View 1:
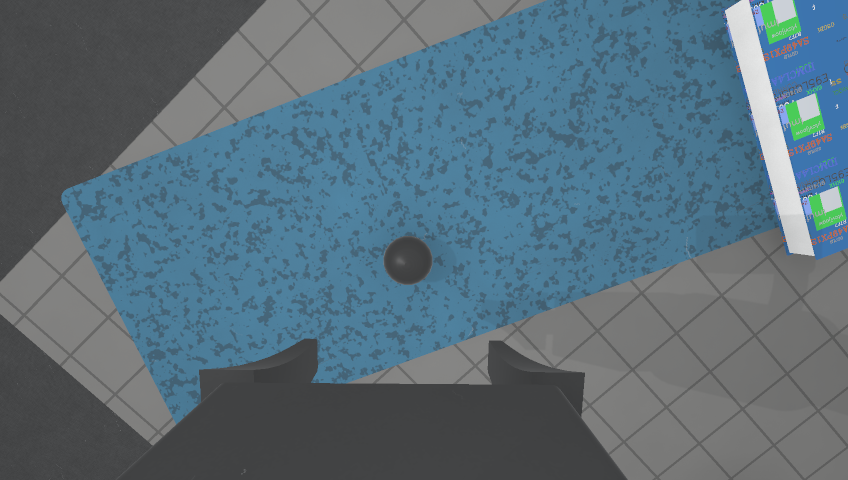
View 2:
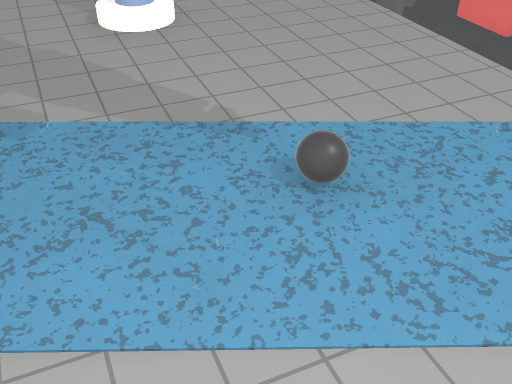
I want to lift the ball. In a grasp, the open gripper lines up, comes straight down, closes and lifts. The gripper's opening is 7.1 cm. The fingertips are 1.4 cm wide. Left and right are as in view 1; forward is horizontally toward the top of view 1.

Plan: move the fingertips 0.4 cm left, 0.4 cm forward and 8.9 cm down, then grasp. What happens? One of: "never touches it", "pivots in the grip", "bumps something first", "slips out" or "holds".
slips out

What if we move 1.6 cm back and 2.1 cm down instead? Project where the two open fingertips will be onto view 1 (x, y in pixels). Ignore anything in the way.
[333, 364] and [478, 365]

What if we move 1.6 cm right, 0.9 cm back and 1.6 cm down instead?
[364, 356] and [514, 357]

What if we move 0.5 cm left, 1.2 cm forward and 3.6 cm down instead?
[329, 299] and [465, 301]

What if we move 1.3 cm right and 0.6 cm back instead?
[349, 366] and [518, 368]

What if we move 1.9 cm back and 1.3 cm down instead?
[329, 379] and [481, 380]

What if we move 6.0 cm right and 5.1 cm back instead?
[459, 465] and [620, 465]

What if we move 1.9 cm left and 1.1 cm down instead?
[282, 343] and [440, 344]

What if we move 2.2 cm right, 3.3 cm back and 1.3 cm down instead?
[377, 406] and [527, 407]
